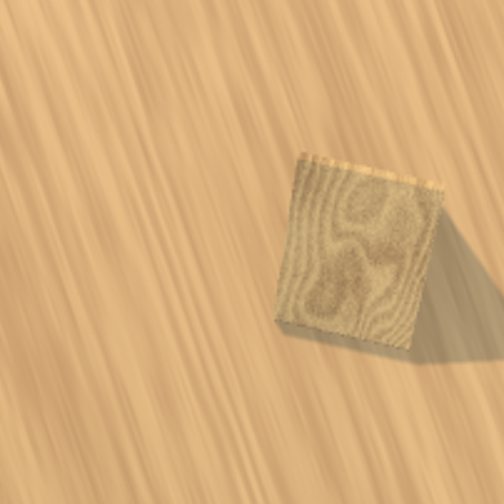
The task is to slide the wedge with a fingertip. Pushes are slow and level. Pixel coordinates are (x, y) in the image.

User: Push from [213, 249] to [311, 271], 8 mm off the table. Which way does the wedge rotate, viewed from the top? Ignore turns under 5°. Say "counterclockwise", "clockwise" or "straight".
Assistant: counterclockwise
